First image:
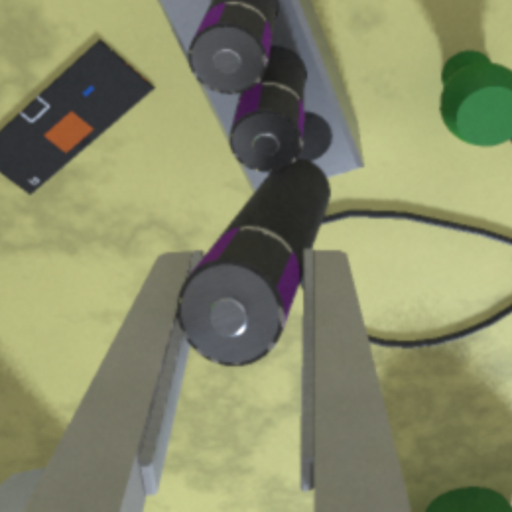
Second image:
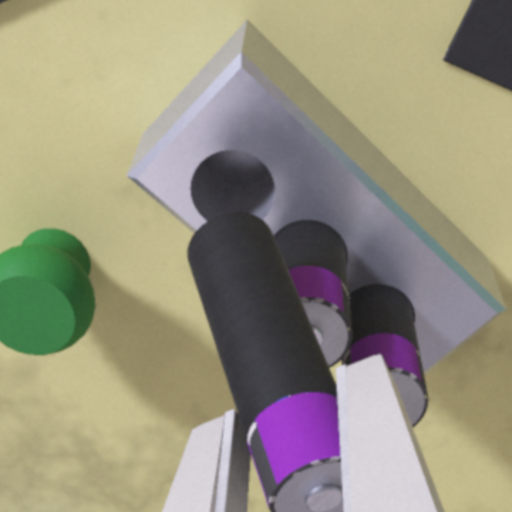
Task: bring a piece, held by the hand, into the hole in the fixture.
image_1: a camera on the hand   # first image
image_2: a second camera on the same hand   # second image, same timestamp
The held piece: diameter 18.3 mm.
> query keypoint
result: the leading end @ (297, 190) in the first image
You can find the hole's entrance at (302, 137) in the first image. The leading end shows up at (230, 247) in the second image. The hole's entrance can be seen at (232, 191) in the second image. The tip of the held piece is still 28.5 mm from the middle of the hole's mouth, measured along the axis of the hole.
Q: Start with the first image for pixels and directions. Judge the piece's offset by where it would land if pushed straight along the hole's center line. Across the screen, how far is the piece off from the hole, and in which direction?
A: 1 mm to the left
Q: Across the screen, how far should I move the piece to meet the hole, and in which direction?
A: 1 mm to the right
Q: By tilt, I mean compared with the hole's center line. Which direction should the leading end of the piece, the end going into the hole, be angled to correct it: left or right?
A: left
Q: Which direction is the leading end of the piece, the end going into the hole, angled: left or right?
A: right
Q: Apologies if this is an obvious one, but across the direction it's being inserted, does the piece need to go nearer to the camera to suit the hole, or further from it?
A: further
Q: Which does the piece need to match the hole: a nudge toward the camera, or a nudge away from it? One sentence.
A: It needs a nudge away from the camera.
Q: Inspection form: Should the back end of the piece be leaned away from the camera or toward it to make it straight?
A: The back end should be leaned 20° away from the camera.
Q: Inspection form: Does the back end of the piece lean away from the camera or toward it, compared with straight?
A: The back end leans 20° toward the camera.
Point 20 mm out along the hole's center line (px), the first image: (301, 174)
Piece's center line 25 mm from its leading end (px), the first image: (279, 223)
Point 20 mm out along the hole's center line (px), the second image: (227, 227)
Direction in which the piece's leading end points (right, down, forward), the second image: [-0.28, -0.72, 0.63]
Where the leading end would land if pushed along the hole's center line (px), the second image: (237, 193)
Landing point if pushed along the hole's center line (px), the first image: (300, 134)
